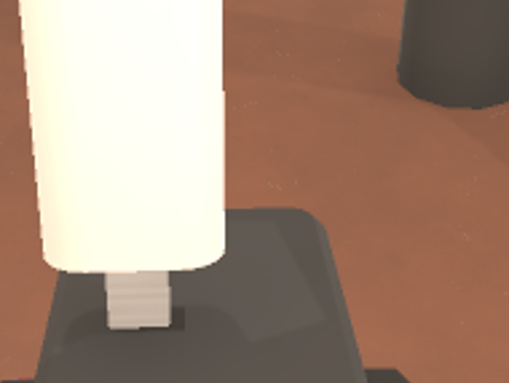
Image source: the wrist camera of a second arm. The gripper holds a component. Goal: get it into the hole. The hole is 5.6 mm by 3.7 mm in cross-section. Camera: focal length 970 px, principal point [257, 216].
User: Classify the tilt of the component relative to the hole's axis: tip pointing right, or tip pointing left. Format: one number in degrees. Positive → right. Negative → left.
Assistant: 0

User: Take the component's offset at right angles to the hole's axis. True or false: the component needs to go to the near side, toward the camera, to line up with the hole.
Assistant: False

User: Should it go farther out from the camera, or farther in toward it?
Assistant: Farther out from the camera, 0.7 mm.

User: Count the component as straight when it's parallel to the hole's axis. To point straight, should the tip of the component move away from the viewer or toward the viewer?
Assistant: away

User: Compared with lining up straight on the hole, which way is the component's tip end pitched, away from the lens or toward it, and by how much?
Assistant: Toward the lens, 3°
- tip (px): [140, 318]
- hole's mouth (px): [151, 318]
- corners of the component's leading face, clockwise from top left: [111, 310], [170, 308], [169, 326], [109, 328]
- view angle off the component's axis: 60 degrees
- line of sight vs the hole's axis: 57 degrees
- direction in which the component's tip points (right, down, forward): [0.00, 0.91, 0.41]
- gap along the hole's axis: 0.6 mm
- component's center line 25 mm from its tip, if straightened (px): [123, 23]
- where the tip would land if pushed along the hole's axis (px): [140, 324]
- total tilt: 3 degrees
